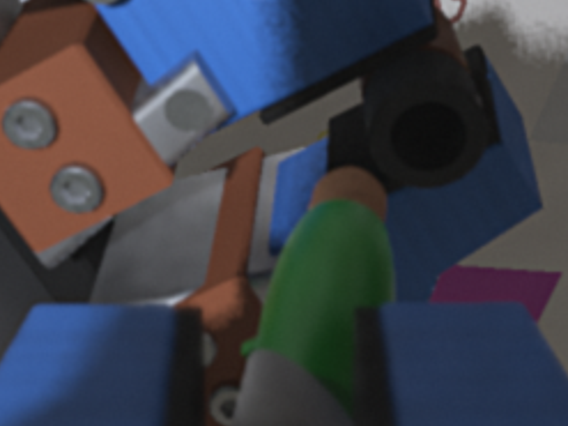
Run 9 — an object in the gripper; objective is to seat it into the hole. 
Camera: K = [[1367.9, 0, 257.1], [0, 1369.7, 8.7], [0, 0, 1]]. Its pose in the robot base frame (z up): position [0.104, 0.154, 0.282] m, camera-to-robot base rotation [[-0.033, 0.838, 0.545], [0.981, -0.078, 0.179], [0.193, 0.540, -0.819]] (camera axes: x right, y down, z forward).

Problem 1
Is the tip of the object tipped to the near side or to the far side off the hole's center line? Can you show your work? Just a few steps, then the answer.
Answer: If it were straight, the object would be seen about 28° from end-on
It's seen about 33° from end-on
Its rear end leans 33 - 28 = 5° to the far side, so its tip points to the near side
Answer: Near side
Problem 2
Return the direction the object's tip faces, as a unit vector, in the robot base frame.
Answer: [0.12, 0.35, -0.93]
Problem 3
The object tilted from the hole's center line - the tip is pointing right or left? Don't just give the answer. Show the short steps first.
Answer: Tip at (351, 191)
20 mm back along its center line: (322, 346)
If it were straight, that would be at (367, 324)
The difference has a component of 48.9 px left
At about 14.32 px/mm, that's 48.9 / 14.32 = 3.4 mm
Its rear end leans asin(3.4 / 20) = 10° that way, so its tip points right
Answer: Right
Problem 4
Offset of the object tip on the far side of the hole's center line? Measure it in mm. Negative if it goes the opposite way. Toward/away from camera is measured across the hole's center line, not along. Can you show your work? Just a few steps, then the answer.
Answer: Tip at (351, 191), hole at (428, 136)
Gap along the axis ≈ 11.3 mm
Pushed straight in, it lands at (344, 133)
Its miss has a component of 18.5 px to the near side
Scale that way ≈ 10.0 px/mm
Offset = 18.5 / 10.0 = 1.8 mm
Answer: -1.8
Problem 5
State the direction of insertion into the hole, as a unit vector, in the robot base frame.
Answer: [0.23, 0.20, -0.95]
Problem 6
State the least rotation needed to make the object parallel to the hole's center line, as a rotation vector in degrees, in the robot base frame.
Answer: [-8, -5, -3]
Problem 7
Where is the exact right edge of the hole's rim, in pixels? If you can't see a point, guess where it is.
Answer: (466, 130)
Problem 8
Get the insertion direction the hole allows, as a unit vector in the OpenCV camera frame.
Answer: [0.01, -0.34, 0.94]
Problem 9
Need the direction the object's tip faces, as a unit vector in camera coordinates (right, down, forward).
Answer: [0.16, -0.43, 0.89]
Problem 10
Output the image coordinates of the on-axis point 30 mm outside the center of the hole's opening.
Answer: (475, 319)
